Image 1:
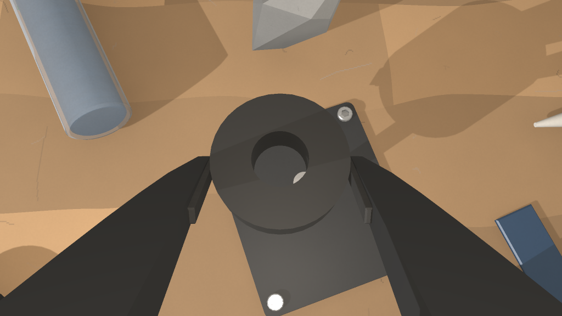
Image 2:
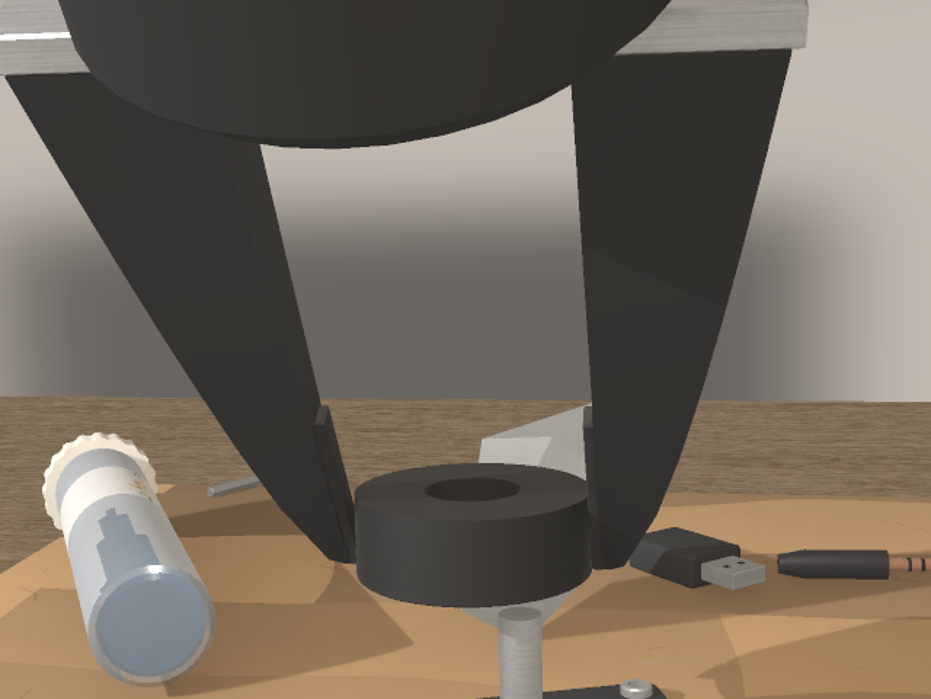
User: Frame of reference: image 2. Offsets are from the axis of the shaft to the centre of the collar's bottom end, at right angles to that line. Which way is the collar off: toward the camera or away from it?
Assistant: Away from the camera, 3.6 mm.

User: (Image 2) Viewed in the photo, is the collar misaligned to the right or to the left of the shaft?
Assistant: Left

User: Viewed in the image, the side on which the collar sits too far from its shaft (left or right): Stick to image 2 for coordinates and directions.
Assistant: Left

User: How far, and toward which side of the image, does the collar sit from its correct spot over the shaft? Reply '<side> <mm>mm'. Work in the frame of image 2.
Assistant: left 8.2mm
